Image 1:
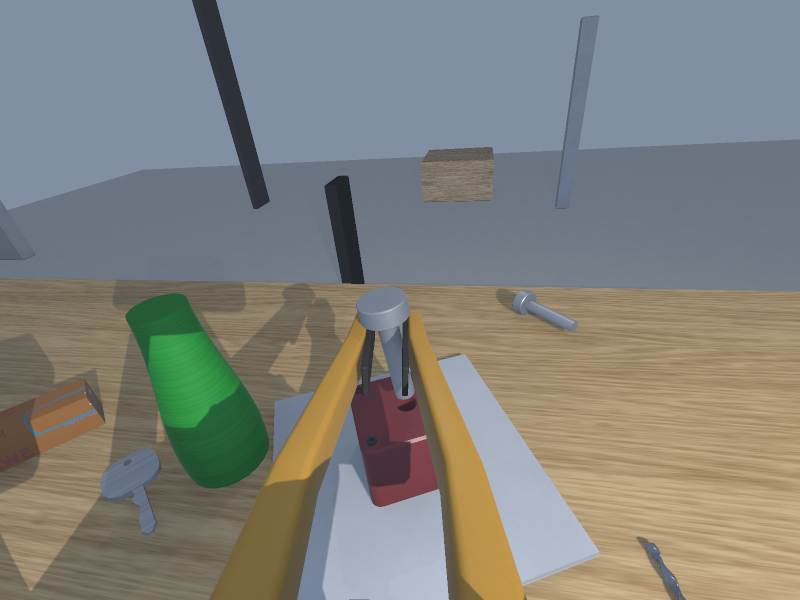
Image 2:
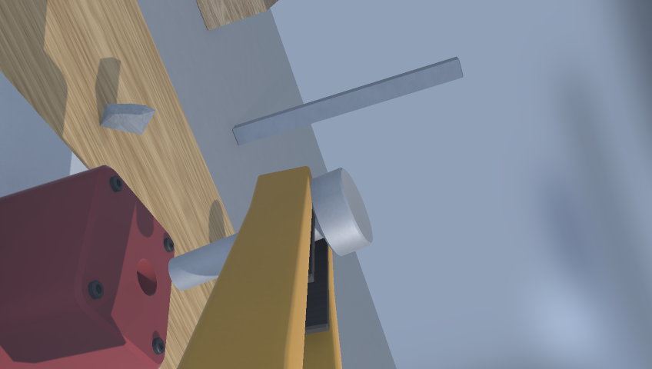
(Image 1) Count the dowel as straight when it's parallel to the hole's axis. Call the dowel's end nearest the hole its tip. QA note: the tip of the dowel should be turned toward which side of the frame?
Left
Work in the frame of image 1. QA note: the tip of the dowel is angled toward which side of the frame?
Right
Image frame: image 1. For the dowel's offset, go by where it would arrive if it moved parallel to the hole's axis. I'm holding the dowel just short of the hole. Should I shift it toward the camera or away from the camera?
I should shift it away from the camera.
